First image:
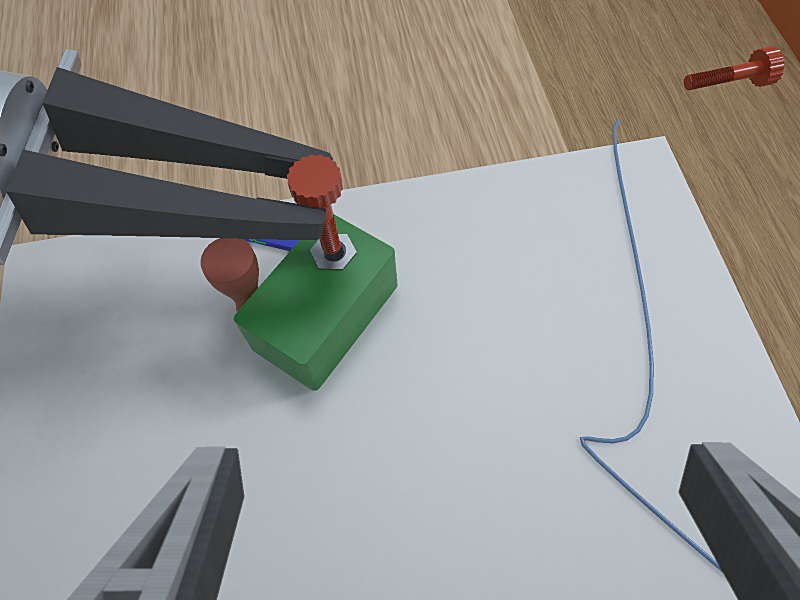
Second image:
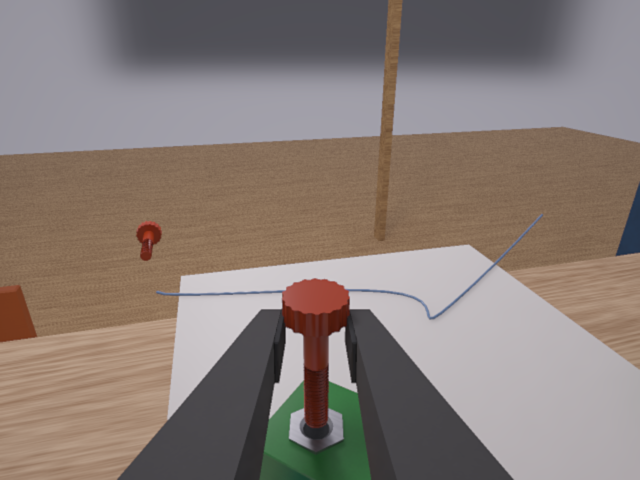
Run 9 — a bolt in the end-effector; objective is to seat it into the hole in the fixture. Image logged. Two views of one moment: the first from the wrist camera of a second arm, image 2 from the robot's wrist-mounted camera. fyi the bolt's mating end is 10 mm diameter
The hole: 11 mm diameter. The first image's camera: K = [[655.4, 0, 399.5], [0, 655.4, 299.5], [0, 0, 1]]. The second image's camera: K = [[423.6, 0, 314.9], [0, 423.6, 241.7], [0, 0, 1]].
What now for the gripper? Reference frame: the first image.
It's lined up and straight, so guide it straight in.
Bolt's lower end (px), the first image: (331, 246)
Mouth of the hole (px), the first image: (333, 250)
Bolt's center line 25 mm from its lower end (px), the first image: (324, 219)
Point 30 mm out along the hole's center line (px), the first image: (325, 218)
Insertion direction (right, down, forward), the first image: [0.04, 0.46, 0.89]
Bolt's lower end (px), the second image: (316, 419)
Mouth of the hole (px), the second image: (316, 425)
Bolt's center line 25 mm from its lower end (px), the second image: (316, 370)
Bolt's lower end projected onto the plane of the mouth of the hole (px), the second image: (316, 426)
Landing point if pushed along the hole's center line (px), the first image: (332, 250)
